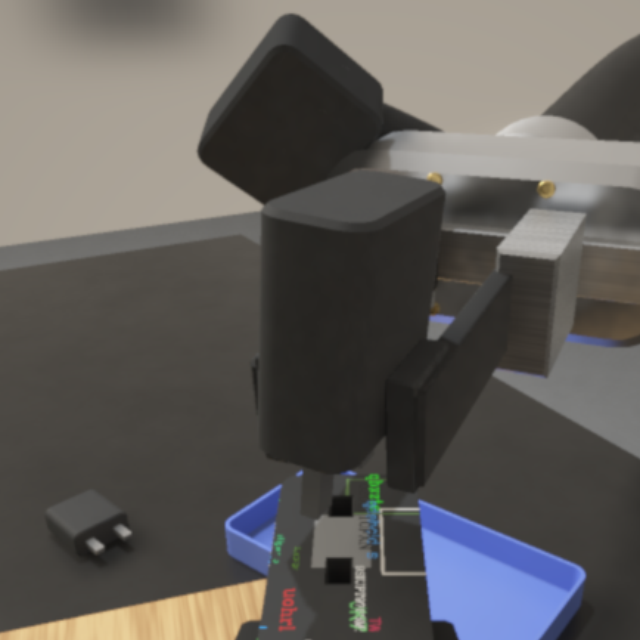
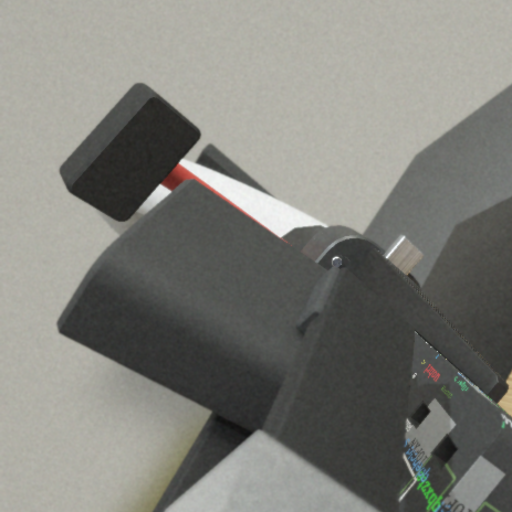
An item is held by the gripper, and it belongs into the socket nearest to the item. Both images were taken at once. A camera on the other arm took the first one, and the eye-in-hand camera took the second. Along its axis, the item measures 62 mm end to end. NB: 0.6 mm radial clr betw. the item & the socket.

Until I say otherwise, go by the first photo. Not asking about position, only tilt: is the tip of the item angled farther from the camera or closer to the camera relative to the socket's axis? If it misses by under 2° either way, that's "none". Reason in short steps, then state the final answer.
If it were straight, the item would be seen about 53° from end-on
It's seen about 56° from end-on
Its back end leans 56 - 53 = 3° farther from the camera, so its tip points closer to the camera
Final answer: closer

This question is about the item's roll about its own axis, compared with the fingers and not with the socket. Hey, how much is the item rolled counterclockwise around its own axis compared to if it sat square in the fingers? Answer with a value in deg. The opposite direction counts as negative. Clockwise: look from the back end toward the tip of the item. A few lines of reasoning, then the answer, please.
Across its tip, its midline runs from (330, 482) to (347, 487)
Square in the fingers, that would run from (330, 482) to (347, 487)
So it's rolled about 0°
Final answer: 0

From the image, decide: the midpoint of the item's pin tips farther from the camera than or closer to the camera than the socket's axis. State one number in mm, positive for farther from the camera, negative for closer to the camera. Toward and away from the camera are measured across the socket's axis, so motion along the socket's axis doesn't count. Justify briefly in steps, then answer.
The first photo: tip at (339, 484), socket at (340, 536)
The second photo: tip at (387, 399), socket at (430, 431)
Let g be the gap along the axis, d the offset away from the first photo's camera, and s the offset to the right in the first photo
s ≈ -0.1 mm
In the first photo it looks 10.9 mm out along the axis: 0.76 g + 0.65 d = 10.9
In the second photo it looks 12.6 mm out along the axis: 0.89 g - 0.46 d + 0.06 s = 12.6
Solving: g = 14.2 mm, d = 0.1 mm
Final answer: 0.1

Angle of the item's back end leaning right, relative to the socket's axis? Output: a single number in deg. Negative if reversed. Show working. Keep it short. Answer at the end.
Tip at (339, 484)
50 mm back along its center line: (356, 260)
If it were straight, that would be at (335, 263)
The difference has a component of 21.9 px right
At about 5.44 px/mm, that's 21.9 / 5.44 = 4.0 mm
Its back end leans asin(4.0 / 50) = 5° that way, so its tip points left
Final answer: 5

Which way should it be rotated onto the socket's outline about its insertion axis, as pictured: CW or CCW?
CCW

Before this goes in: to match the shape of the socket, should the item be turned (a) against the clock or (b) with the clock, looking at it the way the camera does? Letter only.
a

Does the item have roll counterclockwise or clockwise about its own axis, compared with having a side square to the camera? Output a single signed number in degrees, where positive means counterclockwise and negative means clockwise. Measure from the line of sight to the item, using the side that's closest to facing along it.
-23
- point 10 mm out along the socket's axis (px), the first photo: (339, 500)
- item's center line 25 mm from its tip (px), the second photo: (297, 344)
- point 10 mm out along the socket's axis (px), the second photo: (400, 409)
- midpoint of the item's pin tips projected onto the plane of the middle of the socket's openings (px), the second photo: (431, 431)
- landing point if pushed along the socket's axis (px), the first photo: (340, 535)

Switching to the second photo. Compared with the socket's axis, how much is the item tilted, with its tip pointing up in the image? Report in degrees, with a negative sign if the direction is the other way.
5
